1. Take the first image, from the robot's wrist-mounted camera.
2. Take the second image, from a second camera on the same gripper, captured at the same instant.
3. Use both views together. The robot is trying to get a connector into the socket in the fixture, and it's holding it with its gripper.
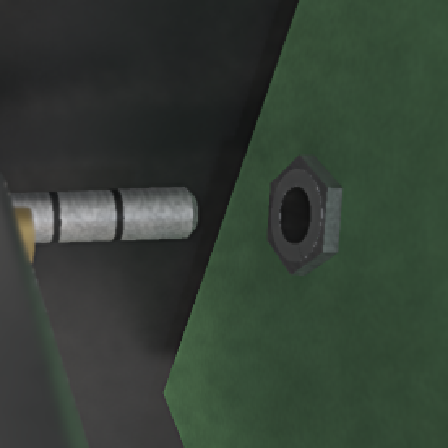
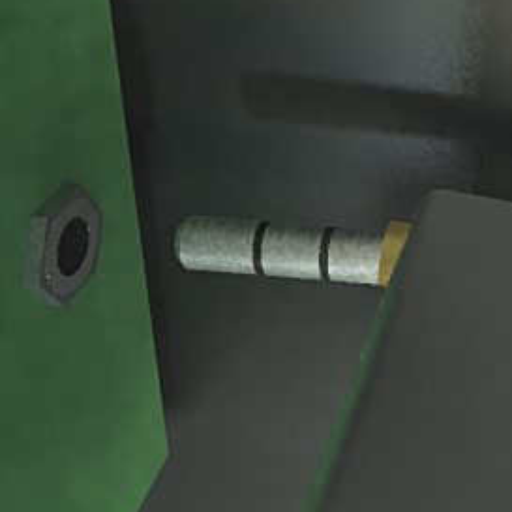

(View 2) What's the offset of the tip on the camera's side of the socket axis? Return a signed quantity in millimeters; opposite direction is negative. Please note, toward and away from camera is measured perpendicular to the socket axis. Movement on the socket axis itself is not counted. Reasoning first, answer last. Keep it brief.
View 2: tip at [182, 241], socket at [73, 246]
View 1: tip at [191, 211], socket at [295, 215]
Let g be the gap along the axis, d the offset away from view 2's camera, and s the offset downward in view 2
s ≈ -2.7 mm
In view 2 it looks 10.6 mm out along the axis: 0.91 g + 0.42 d + 0.01 s = 10.6
In view 1 it looks 0.0 mm across the axis (down is positive): -0.96 d - 0.29 s = 0.0
Solving: g = 11.3 mm, d = 0.8 mm
Answer: -0.8

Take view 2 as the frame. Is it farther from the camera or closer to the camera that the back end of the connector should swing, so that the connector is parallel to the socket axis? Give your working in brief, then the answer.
Tip at [182, 241]
20 mm back along its center line: [356, 255]
If it were straight, that would be at [355, 270]
The difference has a component of 1.4 px closer to the camera
At about 1.37 px/mm, that's 1.4 / 1.37 = 1.0 mm
Its back end leans asin(1.0 / 20) = 3° that way, so its tip points farther from the camera
Answer: farther

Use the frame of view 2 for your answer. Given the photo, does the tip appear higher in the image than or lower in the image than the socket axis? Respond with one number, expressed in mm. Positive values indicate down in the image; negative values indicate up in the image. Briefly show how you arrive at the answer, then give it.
Tip at [182, 241], socket at [73, 246]
Gap along the axis ≈ 11.3 mm
Pushed straight in, it lands at [81, 224]
Its miss has a component of 23.2 px up in the image
Scale that way ≈ 8.72 px/mm
Offset = 23.2 / 8.72 = 2.7 mm
Answer: -2.7

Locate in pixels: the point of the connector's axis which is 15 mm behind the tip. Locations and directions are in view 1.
[68, 216]

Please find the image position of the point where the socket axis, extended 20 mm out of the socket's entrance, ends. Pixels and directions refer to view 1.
[129, 209]

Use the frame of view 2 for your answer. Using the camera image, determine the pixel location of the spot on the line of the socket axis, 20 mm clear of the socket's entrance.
[252, 276]

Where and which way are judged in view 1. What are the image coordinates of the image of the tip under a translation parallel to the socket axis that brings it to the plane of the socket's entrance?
[282, 215]
